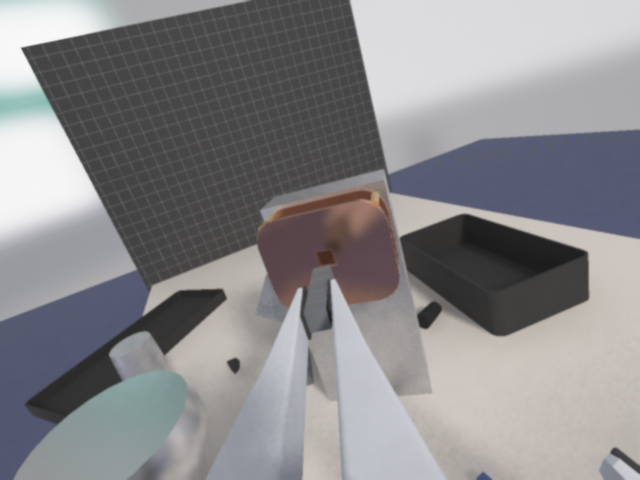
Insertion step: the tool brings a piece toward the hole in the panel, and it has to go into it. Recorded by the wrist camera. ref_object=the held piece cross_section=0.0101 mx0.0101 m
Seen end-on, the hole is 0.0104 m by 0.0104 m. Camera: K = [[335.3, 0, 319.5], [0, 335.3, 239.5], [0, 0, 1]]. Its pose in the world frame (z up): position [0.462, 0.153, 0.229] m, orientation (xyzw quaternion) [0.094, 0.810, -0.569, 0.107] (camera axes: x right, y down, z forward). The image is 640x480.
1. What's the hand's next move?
Swing the piece's tail end 5° left and 6° away from the camera, pivoting on its leading end. Shift the piece 2.0 mm left. Then slide it straight in.
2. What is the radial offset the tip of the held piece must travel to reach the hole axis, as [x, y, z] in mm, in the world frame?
[1.8, -0.4, 0.8]
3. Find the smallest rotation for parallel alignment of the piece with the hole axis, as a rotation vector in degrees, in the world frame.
[-2, 0, -7]
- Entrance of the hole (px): (325, 258)
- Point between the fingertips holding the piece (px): (320, 293)
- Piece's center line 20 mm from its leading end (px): (321, 290)
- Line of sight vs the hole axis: 28°
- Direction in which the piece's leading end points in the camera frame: [0.06, -0.32, 0.94]
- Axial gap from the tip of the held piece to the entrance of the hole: 19.7 mm
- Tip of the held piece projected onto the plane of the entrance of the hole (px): (328, 259)
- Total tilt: 7°
